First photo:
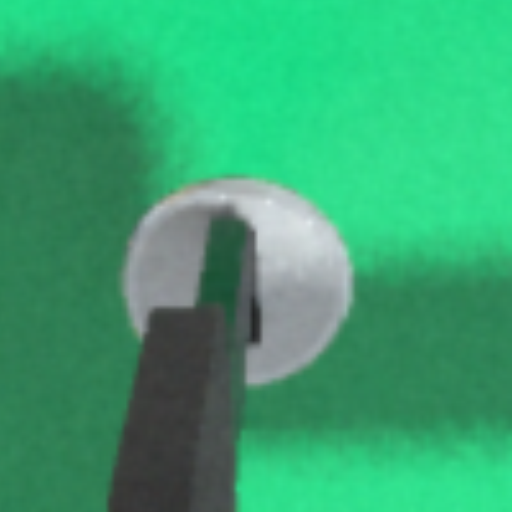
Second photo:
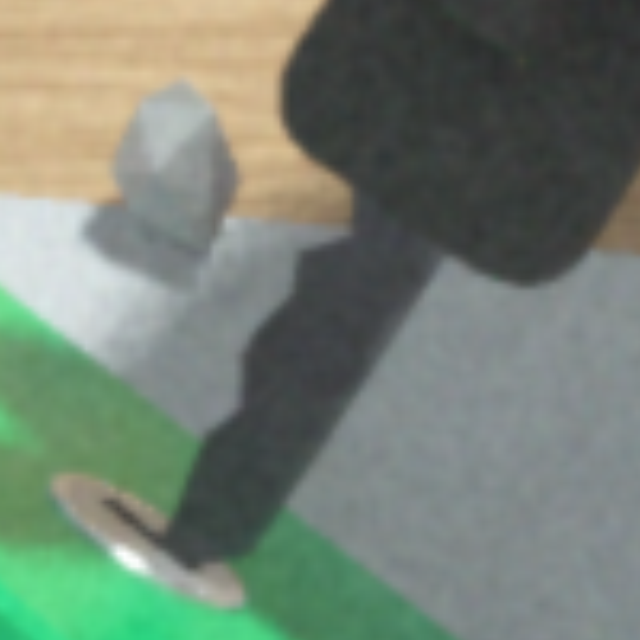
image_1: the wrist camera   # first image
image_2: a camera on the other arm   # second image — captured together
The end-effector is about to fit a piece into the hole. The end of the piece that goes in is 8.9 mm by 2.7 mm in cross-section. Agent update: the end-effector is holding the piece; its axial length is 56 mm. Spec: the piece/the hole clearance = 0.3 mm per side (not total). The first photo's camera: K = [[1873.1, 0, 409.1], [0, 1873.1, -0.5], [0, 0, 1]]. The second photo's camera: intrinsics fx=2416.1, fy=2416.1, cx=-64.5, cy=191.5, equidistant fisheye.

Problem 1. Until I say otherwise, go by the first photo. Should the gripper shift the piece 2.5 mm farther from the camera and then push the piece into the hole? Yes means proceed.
Yes. It's already straight, so go ahead.
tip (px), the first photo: (235, 256)
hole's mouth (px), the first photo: (235, 287)
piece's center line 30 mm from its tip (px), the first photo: (203, 478)
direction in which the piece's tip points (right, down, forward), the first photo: [-0.03, -0.30, 0.95]
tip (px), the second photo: (176, 554)
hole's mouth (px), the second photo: (151, 536)
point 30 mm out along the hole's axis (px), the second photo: (369, 195)
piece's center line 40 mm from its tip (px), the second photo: (471, 94)
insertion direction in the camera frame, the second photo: [-0.51, 0.84, 0.17]
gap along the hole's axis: 0.2 mm
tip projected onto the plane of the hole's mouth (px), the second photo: (175, 556)
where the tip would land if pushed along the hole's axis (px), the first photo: (235, 256)
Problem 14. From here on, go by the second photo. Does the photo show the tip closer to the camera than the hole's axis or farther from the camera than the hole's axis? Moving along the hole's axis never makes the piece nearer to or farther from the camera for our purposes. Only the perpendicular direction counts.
closer
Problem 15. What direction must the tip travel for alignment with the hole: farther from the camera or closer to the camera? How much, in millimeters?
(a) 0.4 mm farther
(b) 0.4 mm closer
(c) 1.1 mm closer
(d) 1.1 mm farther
d
